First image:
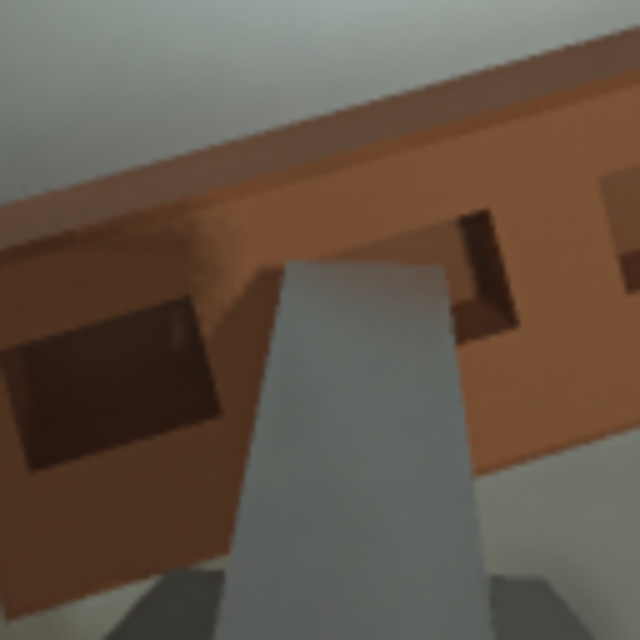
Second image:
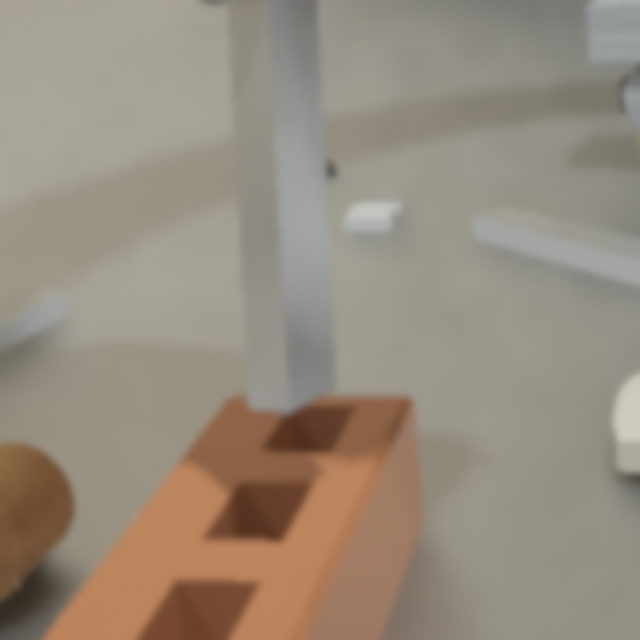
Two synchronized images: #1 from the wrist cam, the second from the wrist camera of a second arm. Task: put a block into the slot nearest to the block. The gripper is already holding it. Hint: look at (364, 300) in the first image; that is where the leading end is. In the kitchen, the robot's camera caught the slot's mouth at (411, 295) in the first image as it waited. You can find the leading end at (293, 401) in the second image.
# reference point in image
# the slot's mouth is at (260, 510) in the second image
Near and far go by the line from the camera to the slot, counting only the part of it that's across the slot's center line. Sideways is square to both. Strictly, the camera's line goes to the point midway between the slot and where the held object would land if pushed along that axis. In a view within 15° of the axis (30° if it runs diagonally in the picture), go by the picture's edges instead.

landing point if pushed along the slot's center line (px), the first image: (350, 257)

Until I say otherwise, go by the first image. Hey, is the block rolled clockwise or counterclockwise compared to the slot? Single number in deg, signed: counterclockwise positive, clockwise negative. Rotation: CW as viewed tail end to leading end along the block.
-16

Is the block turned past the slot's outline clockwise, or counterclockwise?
clockwise
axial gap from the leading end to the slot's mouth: 17.2 mm
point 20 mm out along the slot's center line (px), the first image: (435, 349)
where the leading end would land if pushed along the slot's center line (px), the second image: (302, 496)
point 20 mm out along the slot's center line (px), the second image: (249, 398)
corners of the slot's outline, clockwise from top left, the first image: (301, 262), (489, 208), (520, 327), (333, 383)

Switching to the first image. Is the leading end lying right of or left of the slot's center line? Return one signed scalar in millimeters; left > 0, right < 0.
4.8

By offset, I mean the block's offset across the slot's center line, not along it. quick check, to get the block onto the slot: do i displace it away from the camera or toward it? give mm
away from the camera, 6.5 mm

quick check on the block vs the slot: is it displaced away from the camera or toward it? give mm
toward the camera, 6.5 mm
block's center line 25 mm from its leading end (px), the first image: (362, 385)

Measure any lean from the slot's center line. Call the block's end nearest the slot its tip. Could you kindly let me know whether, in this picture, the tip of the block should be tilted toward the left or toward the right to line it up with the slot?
The tip should be tilted toward the left.

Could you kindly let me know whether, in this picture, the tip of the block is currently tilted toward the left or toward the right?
The tip is tilted toward the right.
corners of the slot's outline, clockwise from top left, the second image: (239, 481), (315, 482), (283, 541), (201, 540)

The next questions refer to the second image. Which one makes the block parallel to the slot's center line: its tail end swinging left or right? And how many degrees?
2° left

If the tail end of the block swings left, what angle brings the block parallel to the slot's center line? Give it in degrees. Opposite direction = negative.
2

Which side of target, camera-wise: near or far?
Far.

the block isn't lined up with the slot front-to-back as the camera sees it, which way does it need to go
forward, toward the camera
